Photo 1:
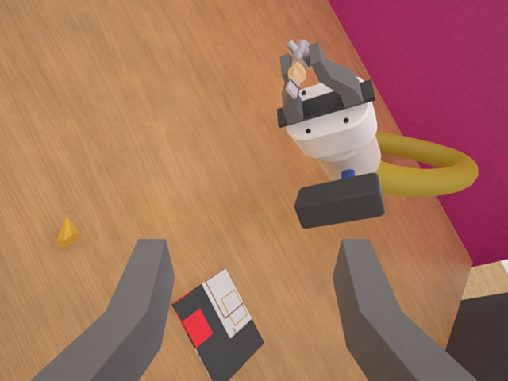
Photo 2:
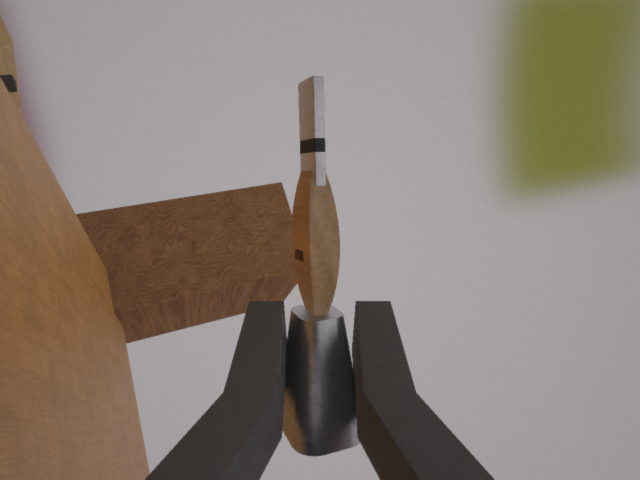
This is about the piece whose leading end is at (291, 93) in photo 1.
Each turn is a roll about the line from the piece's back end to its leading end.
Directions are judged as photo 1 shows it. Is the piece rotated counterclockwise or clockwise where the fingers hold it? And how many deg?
counterclockwise, 22.2°
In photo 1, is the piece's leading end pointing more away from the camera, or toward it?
toward
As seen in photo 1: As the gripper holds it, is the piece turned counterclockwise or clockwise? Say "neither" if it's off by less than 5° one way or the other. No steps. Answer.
counterclockwise
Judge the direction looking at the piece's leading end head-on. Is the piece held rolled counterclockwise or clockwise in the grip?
counterclockwise
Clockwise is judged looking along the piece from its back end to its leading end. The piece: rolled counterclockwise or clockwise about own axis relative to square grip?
clockwise
